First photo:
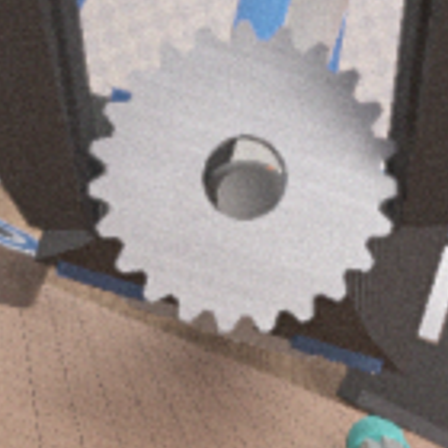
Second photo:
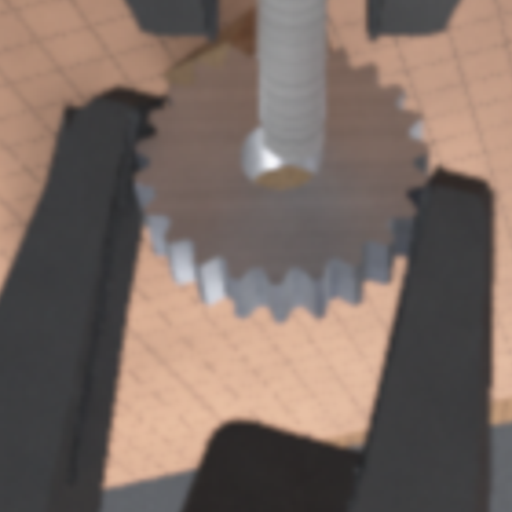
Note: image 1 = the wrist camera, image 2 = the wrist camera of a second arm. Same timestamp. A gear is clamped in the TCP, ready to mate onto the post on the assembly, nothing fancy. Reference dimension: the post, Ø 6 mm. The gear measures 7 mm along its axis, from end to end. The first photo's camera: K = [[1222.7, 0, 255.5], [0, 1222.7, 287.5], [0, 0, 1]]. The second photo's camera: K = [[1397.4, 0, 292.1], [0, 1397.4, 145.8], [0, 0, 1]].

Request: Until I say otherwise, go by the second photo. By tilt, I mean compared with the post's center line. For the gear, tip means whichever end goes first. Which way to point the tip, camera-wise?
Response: Away from the camera.
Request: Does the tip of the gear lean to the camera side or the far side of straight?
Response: It leans to the camera side, by 2°.
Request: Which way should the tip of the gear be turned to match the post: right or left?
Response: Right
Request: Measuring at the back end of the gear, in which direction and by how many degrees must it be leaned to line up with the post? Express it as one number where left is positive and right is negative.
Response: +3°
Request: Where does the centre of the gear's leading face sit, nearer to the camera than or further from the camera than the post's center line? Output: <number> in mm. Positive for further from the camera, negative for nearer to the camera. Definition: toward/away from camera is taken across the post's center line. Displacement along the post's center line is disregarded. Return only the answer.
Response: -1.5
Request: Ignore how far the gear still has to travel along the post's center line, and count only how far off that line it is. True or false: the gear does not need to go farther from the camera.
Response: False
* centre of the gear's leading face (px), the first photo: [242, 180]
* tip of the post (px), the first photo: [247, 198]
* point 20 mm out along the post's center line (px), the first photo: [248, 184]
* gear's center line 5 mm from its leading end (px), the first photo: [243, 178]
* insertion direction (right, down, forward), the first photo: [-0.01, -0.02, 1.00]
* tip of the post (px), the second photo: [292, 136]
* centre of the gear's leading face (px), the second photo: [281, 155]
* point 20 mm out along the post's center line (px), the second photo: [292, 250]
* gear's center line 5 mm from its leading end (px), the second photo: [284, 184]
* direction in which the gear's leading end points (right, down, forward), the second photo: [-0.05, -0.57, -0.82]
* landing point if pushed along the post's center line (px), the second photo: [281, 149]
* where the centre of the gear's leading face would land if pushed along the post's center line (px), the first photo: [242, 180]
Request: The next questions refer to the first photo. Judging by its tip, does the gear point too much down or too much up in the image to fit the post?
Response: up
